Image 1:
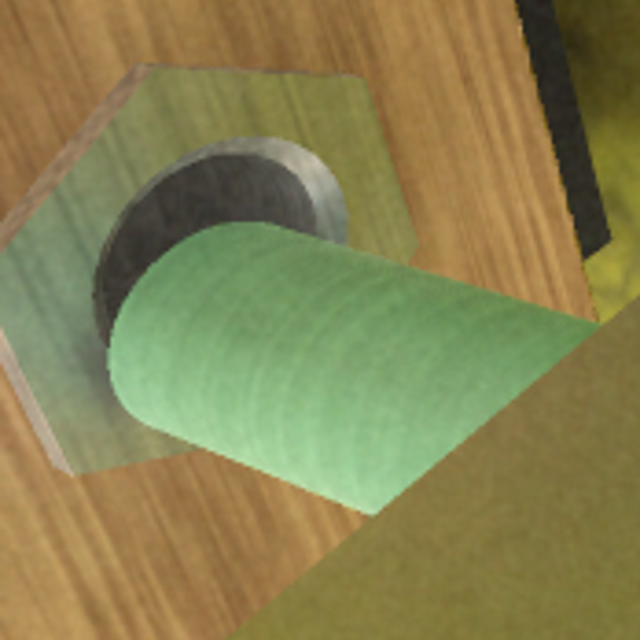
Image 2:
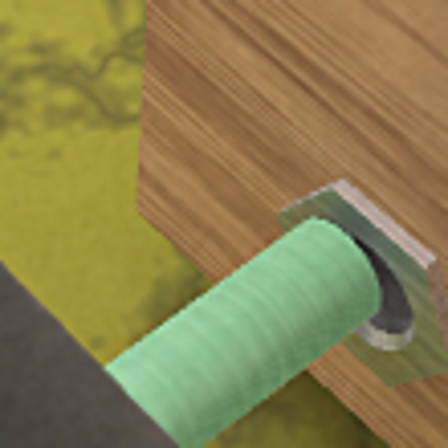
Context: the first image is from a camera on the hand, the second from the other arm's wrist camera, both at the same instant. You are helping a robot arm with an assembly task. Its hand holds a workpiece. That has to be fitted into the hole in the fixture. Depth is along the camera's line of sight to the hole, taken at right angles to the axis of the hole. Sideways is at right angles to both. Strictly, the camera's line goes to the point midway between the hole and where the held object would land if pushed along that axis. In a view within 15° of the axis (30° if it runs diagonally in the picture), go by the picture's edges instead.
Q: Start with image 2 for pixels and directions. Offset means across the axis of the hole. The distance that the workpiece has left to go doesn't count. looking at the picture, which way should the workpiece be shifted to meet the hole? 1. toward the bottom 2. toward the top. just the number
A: 1

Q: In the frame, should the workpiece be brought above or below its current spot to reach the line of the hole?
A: Below

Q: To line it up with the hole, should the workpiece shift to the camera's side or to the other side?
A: the other side
